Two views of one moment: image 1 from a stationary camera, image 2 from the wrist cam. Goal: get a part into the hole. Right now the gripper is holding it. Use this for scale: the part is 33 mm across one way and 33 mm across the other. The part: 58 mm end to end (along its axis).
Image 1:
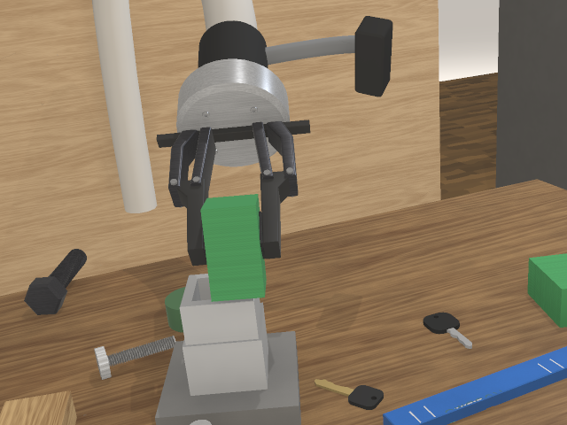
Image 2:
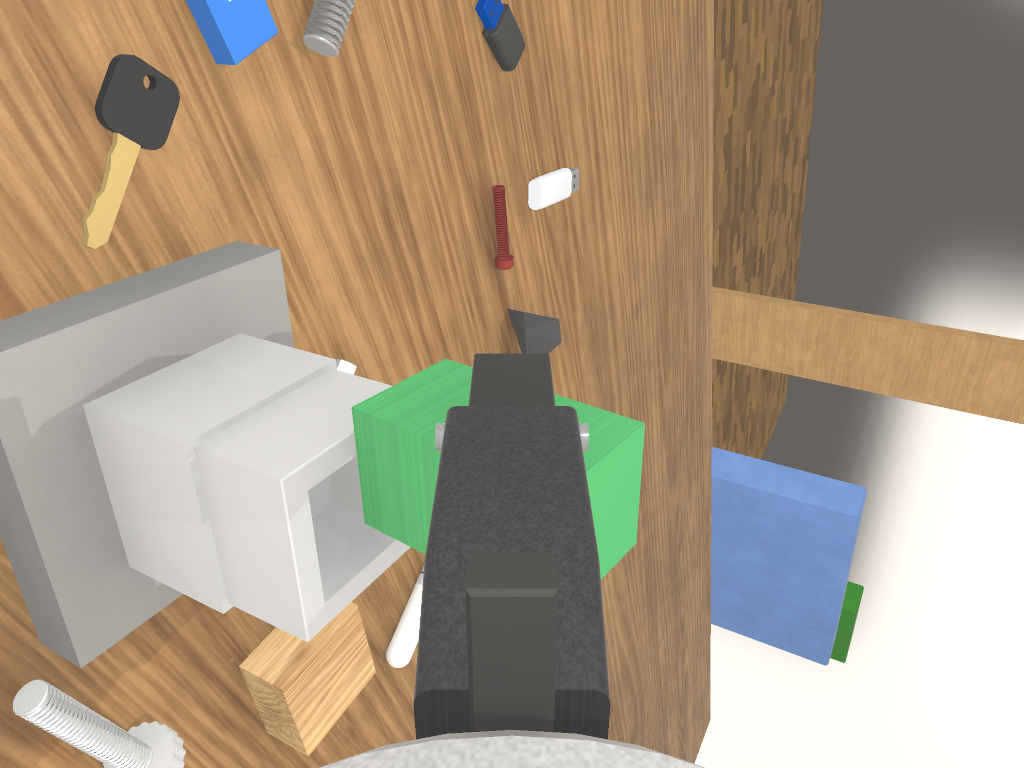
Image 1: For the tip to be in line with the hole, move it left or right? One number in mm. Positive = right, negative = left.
-12.8
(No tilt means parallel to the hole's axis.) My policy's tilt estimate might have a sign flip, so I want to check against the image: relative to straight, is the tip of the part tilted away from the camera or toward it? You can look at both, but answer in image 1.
The tip is tilted toward the camera.
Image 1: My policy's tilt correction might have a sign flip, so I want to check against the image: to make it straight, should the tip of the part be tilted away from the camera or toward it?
The tip should be tilted away from the camera.
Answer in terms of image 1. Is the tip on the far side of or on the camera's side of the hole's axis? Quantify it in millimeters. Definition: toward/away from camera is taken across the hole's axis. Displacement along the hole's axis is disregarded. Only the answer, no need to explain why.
16.6 mm to the camera's side
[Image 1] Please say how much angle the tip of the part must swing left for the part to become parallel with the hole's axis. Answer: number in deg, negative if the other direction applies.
-1.3
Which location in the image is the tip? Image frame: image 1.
(240, 290)
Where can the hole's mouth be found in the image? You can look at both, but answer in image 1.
(219, 287)
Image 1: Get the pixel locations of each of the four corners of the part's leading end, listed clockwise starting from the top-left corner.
(217, 283), (266, 279), (264, 297), (211, 301)
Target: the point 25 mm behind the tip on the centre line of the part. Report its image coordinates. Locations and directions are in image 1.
(235, 253)
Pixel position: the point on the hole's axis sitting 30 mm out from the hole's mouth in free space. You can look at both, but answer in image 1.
(213, 245)
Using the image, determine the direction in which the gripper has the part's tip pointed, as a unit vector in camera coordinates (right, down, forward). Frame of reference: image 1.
[0.09, 0.97, 0.23]
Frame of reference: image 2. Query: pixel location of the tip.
(406, 439)
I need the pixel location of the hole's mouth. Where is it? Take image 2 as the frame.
(362, 512)
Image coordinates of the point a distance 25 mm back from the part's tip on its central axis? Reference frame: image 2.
(482, 470)
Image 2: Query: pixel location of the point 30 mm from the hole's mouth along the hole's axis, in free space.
(462, 550)
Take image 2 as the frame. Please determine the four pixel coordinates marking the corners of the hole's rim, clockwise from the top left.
(307, 490), (398, 426), (406, 530), (324, 603)
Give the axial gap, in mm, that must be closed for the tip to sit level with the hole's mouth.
3.8 mm
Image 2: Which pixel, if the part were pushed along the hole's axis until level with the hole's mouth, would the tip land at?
(394, 435)
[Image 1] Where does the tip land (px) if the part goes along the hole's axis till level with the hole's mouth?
(240, 295)
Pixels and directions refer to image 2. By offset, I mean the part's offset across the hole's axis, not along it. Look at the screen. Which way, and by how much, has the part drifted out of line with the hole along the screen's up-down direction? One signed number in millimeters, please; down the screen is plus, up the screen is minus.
-20.9 mm
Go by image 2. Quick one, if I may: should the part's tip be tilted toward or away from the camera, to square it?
Toward
